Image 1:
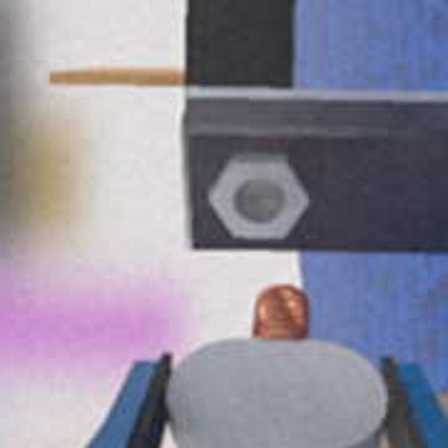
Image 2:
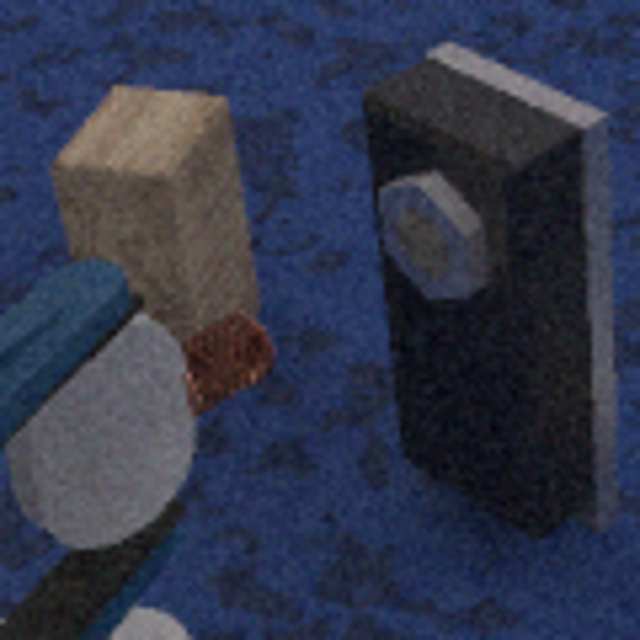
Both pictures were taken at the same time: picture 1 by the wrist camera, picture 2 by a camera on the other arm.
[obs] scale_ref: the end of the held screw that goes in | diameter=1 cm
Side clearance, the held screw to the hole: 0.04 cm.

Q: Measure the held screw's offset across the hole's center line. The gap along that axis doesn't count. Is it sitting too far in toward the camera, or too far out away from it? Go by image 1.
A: Too far out away from it
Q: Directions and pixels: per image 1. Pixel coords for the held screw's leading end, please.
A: [282, 304]
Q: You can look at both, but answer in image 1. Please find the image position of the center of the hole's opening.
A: [259, 201]
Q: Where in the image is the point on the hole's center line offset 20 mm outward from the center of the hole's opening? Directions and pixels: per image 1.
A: [257, 258]
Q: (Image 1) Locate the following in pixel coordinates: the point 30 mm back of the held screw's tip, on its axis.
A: [274, 436]
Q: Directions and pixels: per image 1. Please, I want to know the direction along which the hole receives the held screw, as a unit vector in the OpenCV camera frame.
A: [0.00, -0.48, 0.88]
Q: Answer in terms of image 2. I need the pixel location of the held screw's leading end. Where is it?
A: [253, 343]
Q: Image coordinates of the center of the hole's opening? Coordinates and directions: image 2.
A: [423, 242]
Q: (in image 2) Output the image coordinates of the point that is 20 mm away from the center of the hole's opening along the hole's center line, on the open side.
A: [313, 308]
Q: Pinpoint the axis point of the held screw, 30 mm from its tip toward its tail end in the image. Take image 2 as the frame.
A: [58, 450]
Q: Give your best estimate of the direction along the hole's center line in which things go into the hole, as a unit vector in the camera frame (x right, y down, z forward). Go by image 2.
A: [0.62, -0.44, 0.65]
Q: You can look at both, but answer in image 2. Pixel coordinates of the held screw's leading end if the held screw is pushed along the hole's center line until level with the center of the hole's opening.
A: [400, 255]
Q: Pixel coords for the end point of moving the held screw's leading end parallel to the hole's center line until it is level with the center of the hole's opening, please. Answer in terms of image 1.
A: [281, 222]
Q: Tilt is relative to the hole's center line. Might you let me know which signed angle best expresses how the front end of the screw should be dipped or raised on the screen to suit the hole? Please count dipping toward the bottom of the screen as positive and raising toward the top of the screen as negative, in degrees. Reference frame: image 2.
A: -2°
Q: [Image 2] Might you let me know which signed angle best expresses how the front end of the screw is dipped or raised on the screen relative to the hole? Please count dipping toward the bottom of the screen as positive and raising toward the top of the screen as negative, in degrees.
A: +2°
